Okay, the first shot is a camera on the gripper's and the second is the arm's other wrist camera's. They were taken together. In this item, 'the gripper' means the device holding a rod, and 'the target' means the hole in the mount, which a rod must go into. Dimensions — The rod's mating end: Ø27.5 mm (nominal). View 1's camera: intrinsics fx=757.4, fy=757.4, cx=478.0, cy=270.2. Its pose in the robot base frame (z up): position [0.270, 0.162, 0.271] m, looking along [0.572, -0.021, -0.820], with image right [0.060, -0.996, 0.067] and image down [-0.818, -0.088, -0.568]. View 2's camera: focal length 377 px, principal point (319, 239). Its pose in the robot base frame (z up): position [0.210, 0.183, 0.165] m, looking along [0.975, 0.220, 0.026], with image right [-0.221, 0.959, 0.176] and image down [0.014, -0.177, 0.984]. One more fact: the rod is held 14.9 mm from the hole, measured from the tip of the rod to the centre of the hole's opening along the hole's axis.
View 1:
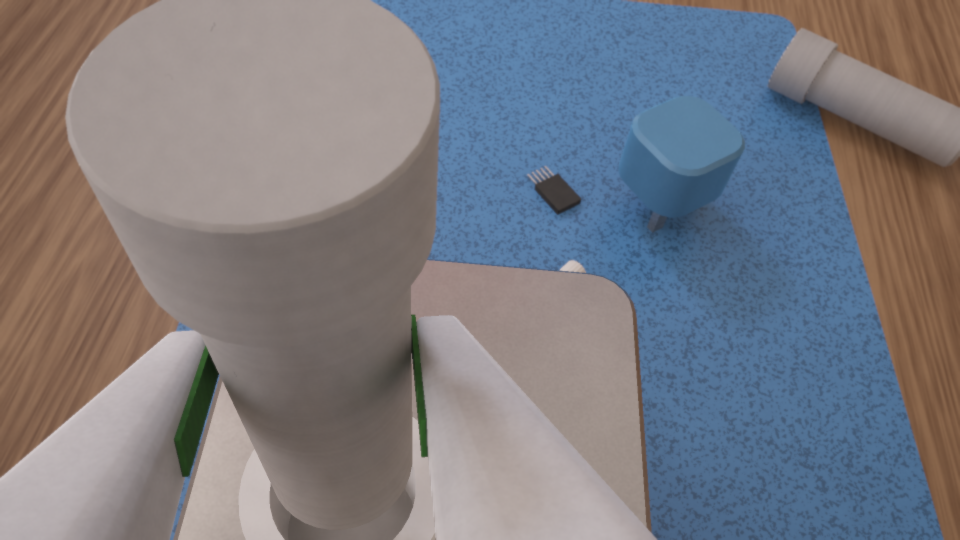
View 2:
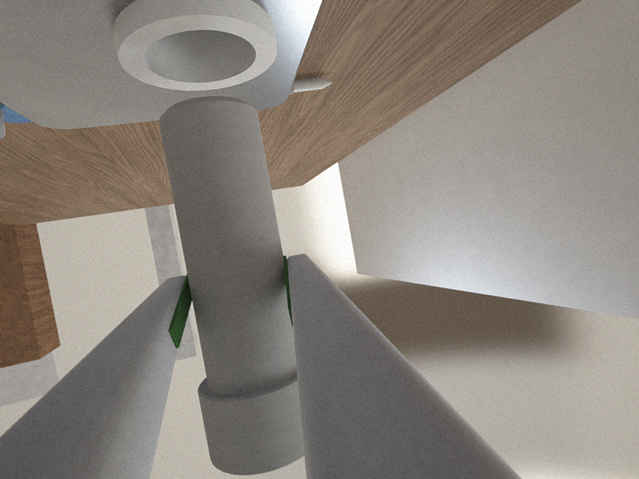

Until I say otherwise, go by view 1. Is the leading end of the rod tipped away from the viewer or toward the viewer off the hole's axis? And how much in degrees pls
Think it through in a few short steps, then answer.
If it were straight, the rod would be seen about 21° from end-on
It's seen about 21° from end-on
Its tail end leans 21 - 21 = 0°
So: 0°
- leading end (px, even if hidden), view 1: (342, 461)
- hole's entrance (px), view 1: (343, 487)
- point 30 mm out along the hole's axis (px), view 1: (330, 432)
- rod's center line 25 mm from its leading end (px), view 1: (330, 409)
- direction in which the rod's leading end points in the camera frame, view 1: [-0.07, 0.57, 0.82]
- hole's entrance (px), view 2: (202, 59)
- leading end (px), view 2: (208, 112)
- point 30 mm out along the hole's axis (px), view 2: (221, 163)
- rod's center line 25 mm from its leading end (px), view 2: (224, 197)
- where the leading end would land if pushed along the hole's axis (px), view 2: (199, 60)
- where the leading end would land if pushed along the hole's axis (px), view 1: (348, 487)
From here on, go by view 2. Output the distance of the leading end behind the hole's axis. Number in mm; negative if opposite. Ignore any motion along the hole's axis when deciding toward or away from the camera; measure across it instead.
0.2
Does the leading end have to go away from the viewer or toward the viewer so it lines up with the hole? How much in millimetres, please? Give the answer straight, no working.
0.2 mm toward
